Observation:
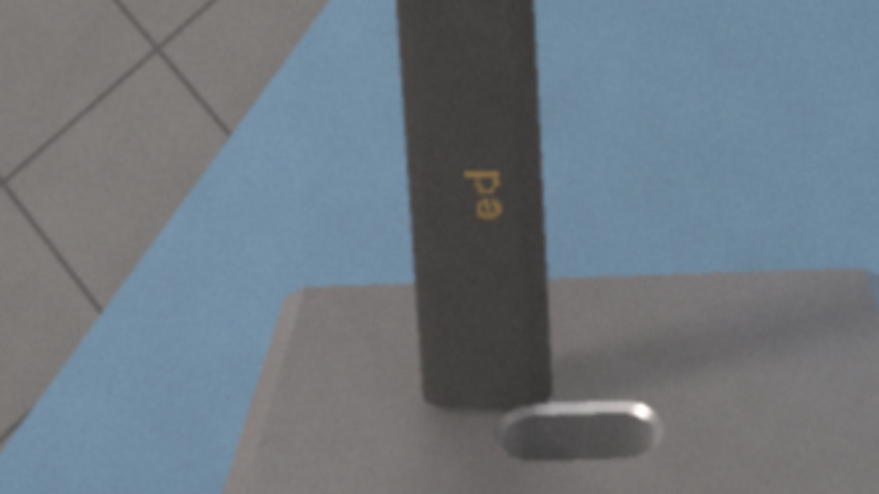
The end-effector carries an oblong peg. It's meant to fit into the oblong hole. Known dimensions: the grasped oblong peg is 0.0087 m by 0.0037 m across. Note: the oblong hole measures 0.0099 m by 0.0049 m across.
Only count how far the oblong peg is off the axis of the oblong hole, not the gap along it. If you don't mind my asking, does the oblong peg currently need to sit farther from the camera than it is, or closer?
closer

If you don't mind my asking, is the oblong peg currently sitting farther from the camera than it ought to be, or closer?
farther

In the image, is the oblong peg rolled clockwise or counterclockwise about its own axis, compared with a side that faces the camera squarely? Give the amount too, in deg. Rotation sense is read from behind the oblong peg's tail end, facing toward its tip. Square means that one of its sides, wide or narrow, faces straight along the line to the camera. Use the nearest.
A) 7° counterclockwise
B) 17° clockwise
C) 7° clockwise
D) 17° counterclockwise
C

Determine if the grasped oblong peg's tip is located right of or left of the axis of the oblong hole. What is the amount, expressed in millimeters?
5.8 mm left

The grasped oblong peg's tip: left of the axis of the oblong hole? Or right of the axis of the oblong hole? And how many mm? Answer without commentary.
5.8 mm left

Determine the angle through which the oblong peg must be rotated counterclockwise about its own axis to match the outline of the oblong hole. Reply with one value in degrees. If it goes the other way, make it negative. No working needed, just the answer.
2

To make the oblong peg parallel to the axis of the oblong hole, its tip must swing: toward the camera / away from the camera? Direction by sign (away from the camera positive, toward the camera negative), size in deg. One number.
5

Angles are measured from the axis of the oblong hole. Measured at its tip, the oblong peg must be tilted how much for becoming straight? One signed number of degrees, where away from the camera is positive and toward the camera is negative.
+5°

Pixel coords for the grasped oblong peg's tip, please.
(487, 395)

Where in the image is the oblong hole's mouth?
(578, 430)

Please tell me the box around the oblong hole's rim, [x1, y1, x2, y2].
[501, 405, 655, 456]

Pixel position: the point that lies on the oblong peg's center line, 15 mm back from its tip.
(475, 182)

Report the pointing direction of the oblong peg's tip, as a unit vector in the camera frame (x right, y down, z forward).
[0.04, 0.98, 0.21]

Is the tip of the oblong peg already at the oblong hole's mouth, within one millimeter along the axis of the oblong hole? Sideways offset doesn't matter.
Yes

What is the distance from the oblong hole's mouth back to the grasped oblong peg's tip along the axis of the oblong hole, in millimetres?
0.3

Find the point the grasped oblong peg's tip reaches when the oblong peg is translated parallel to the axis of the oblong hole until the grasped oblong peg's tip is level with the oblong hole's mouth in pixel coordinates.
(487, 399)

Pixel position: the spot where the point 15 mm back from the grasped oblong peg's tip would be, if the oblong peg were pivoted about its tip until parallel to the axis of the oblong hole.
(475, 190)
